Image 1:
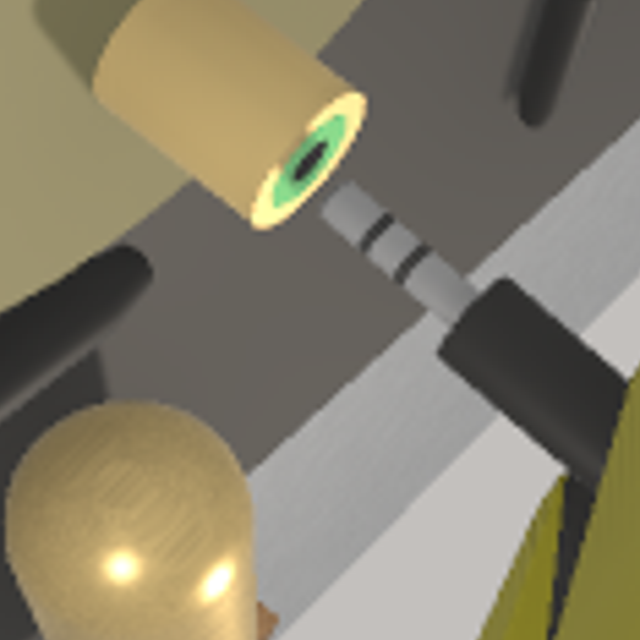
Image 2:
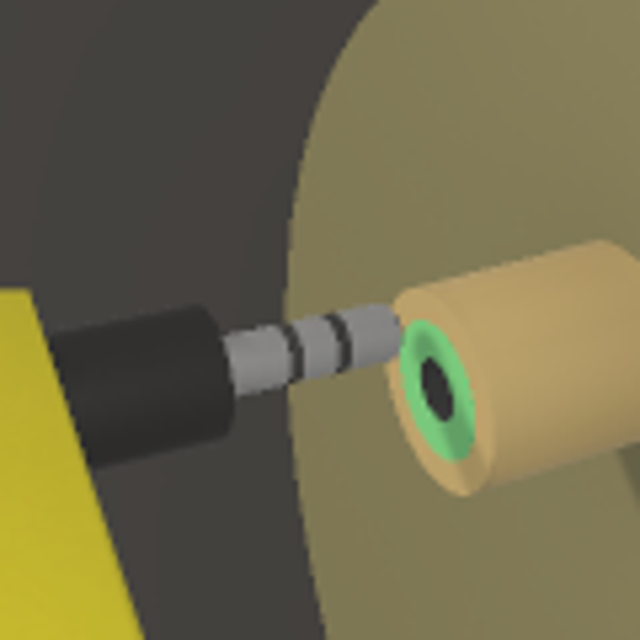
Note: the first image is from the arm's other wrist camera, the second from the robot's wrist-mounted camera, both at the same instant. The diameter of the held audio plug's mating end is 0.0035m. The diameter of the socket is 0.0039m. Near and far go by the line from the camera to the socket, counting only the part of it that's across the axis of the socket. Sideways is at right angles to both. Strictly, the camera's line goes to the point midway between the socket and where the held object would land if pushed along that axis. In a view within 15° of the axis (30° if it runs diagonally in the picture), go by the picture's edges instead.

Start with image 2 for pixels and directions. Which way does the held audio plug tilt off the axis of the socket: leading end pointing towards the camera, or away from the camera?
Away

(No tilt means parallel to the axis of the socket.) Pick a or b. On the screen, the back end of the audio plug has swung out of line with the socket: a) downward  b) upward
b

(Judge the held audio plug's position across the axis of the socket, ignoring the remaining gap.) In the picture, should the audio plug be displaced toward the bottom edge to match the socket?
Yes

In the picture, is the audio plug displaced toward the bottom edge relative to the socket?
No
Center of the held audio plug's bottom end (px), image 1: (331, 194)
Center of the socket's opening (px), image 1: (309, 160)
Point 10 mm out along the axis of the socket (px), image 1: (415, 244)
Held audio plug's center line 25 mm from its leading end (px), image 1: (583, 412)
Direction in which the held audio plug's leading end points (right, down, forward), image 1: [-0.76, -0.65, 0.06]
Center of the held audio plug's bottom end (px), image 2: (392, 330)
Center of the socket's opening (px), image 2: (437, 390)
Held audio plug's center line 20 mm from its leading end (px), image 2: (116, 391)
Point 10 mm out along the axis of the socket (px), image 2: (302, 428)
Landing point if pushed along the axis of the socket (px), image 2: (415, 323)
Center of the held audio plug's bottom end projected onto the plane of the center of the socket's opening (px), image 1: (313, 180)

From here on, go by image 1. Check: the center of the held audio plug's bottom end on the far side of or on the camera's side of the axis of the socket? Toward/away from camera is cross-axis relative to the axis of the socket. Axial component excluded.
Far side

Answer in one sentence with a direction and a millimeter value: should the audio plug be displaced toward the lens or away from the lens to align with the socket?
It should be displaced 4 mm toward the lens.

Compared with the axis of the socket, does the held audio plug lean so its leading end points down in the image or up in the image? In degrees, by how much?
Up, 2°

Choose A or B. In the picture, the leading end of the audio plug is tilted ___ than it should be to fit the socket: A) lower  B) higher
B
